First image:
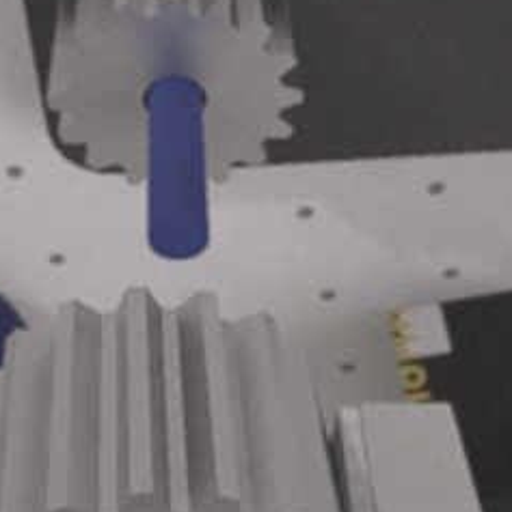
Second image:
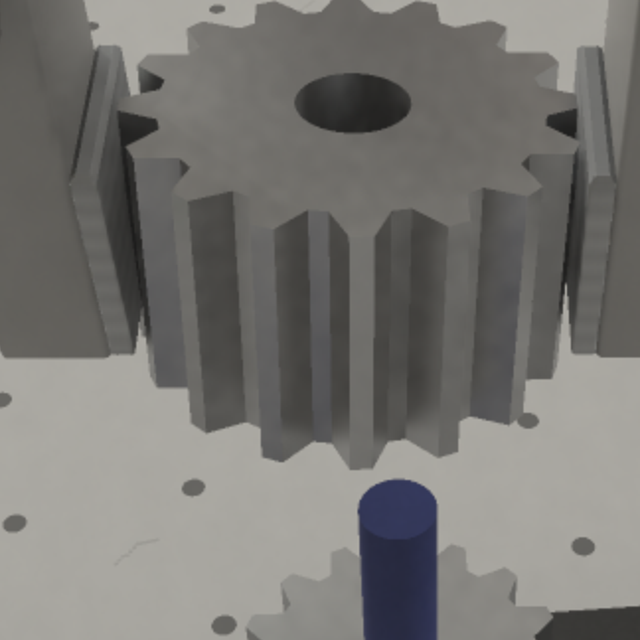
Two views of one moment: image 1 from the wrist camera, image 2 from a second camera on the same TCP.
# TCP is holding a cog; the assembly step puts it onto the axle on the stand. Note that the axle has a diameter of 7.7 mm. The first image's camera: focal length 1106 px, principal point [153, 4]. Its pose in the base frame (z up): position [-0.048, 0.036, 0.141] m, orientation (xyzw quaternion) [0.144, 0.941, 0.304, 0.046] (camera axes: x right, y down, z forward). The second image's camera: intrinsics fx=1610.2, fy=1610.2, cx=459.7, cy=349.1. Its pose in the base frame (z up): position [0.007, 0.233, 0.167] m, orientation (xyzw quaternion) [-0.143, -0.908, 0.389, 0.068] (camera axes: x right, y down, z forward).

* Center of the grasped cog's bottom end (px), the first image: [149, 408]
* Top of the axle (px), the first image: [178, 239]
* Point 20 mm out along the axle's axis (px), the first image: [182, 379]
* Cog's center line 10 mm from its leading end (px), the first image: [152, 494]
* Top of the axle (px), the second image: [397, 508]
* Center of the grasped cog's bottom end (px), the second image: [353, 325]
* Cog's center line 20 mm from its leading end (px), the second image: [353, 126]
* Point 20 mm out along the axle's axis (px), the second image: [394, 359]
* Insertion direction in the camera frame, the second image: [-0.01, 0.72, 0.69]
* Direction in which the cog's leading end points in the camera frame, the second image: [-0.04, 0.77, 0.63]
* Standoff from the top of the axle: 24 mm
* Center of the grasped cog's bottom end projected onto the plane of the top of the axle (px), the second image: [361, 506]
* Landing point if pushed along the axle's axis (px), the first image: [150, 237]
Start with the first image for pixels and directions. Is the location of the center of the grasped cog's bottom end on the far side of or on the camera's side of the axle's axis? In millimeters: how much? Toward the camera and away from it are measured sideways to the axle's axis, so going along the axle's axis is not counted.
0 mm
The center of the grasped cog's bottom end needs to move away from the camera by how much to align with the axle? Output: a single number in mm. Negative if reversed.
0
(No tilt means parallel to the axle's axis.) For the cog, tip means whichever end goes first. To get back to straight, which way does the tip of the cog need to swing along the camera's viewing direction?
Toward the camera
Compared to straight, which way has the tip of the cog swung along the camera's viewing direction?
Away from the camera
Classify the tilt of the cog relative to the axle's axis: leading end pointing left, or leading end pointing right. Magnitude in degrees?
Left, 2°
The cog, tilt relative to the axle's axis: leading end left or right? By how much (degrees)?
Left, 2°
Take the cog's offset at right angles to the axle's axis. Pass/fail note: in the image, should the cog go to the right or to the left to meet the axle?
To the right
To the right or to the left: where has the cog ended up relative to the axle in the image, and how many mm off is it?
To the left, 3 mm
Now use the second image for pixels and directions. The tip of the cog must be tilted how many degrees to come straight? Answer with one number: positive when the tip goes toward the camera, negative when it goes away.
-4°
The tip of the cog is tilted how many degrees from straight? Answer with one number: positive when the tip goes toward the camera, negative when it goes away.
+4°
